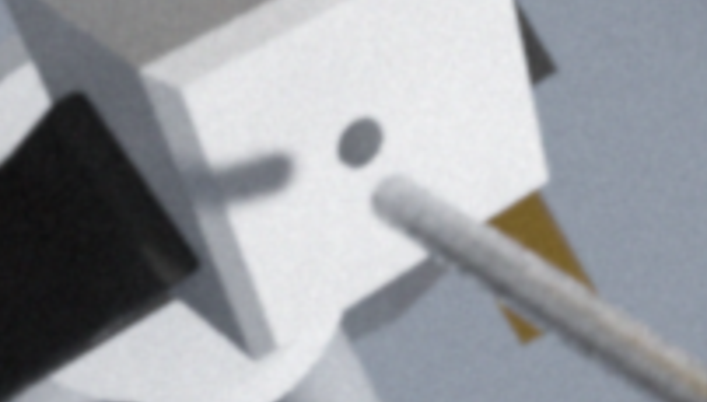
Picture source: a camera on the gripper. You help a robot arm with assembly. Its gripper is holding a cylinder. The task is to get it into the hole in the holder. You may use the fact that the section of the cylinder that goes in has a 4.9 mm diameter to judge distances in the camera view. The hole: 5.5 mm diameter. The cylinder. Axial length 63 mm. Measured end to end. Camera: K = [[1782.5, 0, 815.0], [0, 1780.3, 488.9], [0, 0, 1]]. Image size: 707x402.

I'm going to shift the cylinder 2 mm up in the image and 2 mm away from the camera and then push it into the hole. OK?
Yes. It's already straight, so go ahead.
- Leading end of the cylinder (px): (389, 196)
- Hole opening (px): (360, 143)
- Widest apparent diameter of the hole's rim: 58 px
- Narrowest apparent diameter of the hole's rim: 44 px
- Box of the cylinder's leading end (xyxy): [366, 170, 412, 221]
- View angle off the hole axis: 44°
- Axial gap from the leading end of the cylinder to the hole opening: 9 mm
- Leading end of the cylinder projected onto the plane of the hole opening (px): (331, 155)
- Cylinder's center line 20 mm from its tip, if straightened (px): (532, 296)
